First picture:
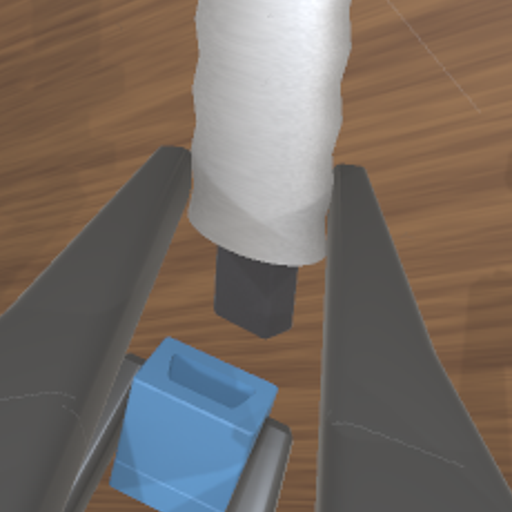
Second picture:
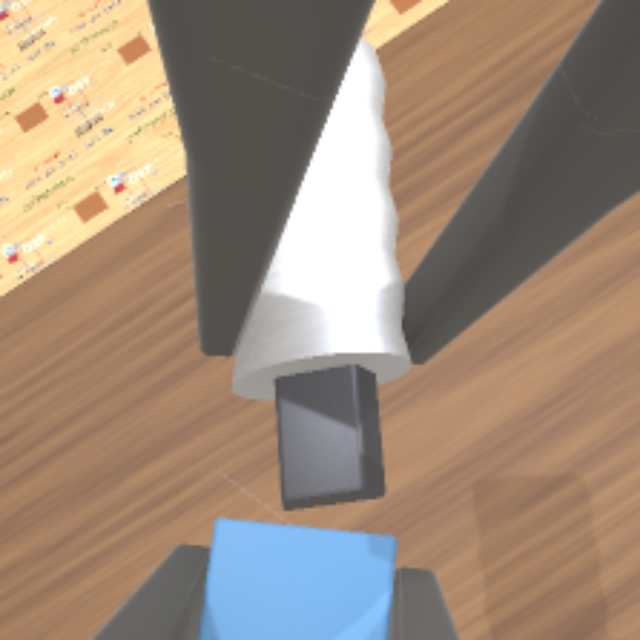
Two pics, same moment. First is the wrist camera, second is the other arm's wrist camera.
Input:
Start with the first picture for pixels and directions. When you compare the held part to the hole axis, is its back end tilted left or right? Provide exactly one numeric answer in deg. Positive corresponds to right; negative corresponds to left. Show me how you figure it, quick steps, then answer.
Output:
Tip at (248, 318)
50 mm back along its center line: (267, 78)
If it were straight, that would be at (317, 90)
The difference has a component of 51.7 px left
At about 5.92 px/mm, that's 51.7 / 5.92 = 8.7 mm
Its back end leans asin(8.7 / 50) = 10° that way, so its tip points right
=> -10
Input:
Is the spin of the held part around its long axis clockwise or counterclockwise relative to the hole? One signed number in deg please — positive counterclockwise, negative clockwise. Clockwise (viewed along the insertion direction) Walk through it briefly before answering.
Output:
Across its tip, its midline runs from (217, 303) to (281, 335)
Matched to the hole, that would run from (211, 308) to (286, 329)
So it's rolled about 16° clockwise
=> -16
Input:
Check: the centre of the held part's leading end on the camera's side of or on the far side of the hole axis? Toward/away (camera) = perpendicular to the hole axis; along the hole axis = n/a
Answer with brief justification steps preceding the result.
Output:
The first picture: tip at (248, 318), hole at (208, 382)
The second picture: tip at (328, 500), hole at (307, 538)
Let g be the gap along the axis, d the offset away from the first picture's camera, and s the offset to the right in the first picture
s ≈ 4.0 mm
In the first picture it looks 13.2 mm out along the axis: 0.72 g + 0.69 d - 0.01 s = 13.2
In the second picture it looks 6.3 mm out along the axis: 0.97 g - 0.23 d - 0.04 s = 6.3
Solving: g = 9.0 mm, d = 9.8 mm
=> far side
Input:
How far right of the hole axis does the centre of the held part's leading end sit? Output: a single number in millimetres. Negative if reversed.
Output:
4.0
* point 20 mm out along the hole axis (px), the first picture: (231, 299)
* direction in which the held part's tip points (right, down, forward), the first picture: [-0.10, 0.91, 0.40]
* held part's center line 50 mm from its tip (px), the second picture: (309, 209)
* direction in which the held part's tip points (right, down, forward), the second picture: [0.07, 0.96, -0.26]
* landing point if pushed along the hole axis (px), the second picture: (322, 556)
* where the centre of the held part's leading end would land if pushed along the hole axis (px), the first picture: (238, 353)
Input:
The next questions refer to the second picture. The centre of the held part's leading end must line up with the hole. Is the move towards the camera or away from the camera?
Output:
towards
